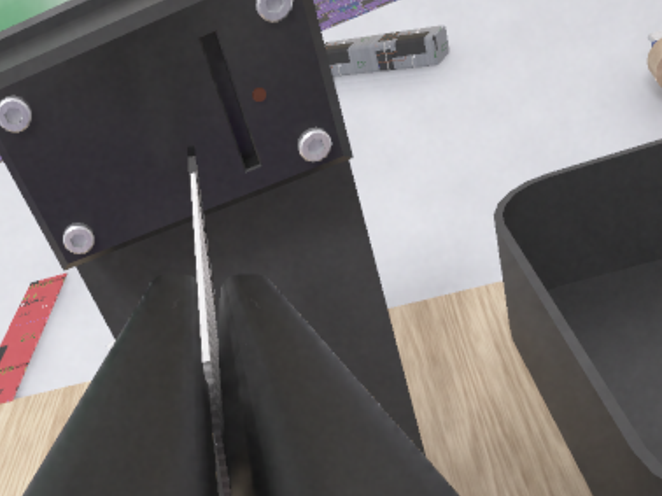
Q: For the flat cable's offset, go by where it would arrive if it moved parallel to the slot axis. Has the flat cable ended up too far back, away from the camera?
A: Yes
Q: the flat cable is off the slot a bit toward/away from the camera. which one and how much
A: away, 7.9 mm
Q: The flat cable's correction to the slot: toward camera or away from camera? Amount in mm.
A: Toward camera, 7.9 mm.
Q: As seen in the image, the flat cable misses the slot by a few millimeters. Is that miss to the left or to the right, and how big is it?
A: To the left, 9.2 mm
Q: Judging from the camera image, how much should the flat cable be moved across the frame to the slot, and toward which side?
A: 9.2 mm toward the right
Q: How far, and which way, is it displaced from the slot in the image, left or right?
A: 9.2 mm left
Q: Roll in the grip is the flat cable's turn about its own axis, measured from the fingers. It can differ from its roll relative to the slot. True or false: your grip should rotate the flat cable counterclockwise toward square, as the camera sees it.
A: False
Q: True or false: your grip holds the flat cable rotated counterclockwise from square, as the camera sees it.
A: True
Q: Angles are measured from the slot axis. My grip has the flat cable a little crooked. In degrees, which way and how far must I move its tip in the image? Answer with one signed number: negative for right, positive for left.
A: 3°
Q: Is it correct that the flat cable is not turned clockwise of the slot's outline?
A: No
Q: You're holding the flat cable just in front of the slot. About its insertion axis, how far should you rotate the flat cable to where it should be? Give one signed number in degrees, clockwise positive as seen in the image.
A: -13°
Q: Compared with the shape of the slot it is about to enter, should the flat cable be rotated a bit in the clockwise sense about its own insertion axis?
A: No
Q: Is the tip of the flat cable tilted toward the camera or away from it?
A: away
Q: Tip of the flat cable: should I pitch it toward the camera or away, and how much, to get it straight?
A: Toward, 3°
